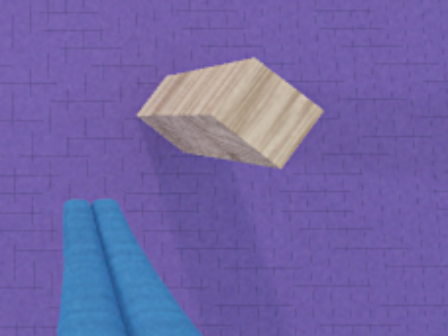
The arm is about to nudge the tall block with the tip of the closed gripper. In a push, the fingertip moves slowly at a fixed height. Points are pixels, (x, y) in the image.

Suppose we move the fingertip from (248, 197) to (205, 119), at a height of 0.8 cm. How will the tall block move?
It slides, and turns counterclockwise by about 20° (seen from above).
